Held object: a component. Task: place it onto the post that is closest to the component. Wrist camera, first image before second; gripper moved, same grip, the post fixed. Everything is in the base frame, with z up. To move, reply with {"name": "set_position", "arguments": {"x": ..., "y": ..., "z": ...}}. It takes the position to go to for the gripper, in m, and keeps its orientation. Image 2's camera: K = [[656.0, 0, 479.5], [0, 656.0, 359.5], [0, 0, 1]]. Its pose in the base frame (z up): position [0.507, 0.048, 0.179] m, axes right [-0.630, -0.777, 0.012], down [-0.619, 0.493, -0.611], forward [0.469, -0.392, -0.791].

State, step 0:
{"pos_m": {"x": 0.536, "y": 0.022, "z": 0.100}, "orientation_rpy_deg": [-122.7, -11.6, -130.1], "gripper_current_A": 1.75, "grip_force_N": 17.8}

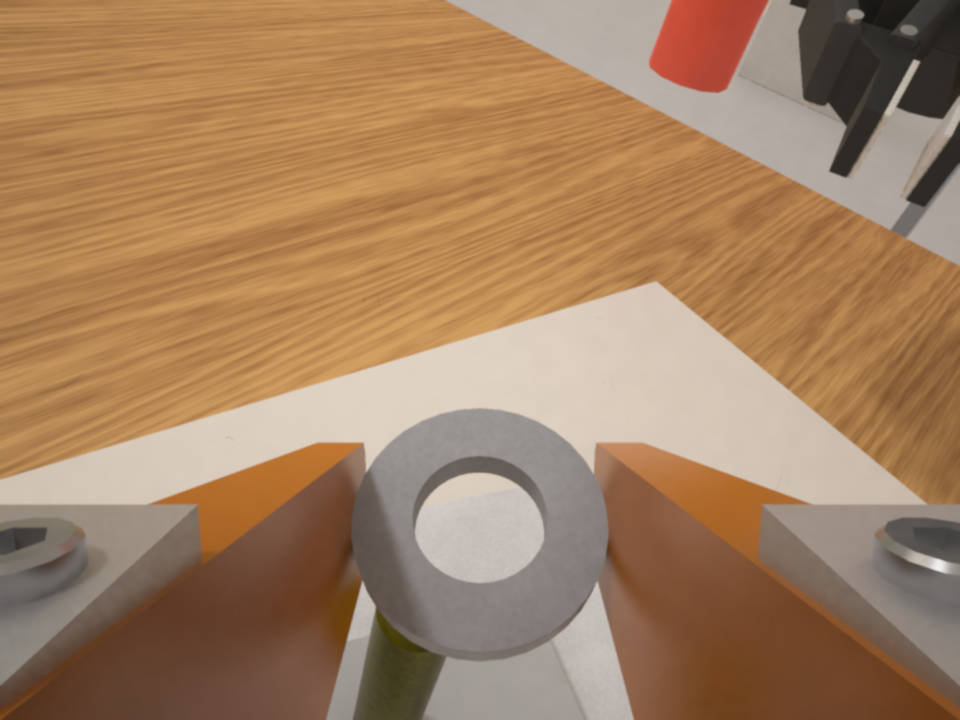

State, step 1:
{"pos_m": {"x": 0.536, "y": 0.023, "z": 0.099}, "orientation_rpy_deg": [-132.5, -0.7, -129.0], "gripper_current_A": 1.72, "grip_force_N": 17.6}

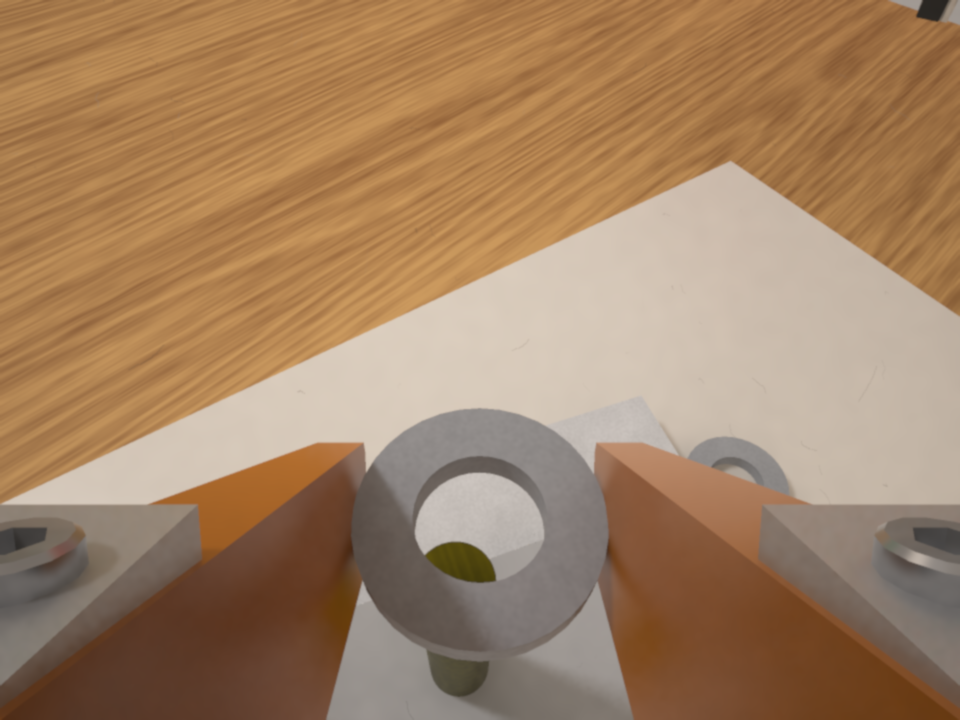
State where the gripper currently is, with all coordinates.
{"x": 0.536, "y": 0.023, "z": 0.099}
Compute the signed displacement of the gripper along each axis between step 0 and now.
{"x": 0.000, "y": 0.001, "z": -0.001}
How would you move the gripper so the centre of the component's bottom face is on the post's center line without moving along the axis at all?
{"name": "set_position", "arguments": {"x": 0.541, "y": 0.024, "z": 0.099}}
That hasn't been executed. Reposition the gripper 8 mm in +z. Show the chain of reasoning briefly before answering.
Now at {"x": 0.536, "y": 0.023, "z": 0.099}
Move by {"x": 0.000, "y": 0.000, "z": 0.008}
x: 0.536 + 0.000 = 0.536
y: 0.023 + 0.000 = 0.023
z: 0.099 + 0.008 = 0.107
Answer: {"name": "set_position", "arguments": {"x": 0.536, "y": 0.023, "z": 0.107}}
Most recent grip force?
17.6 N
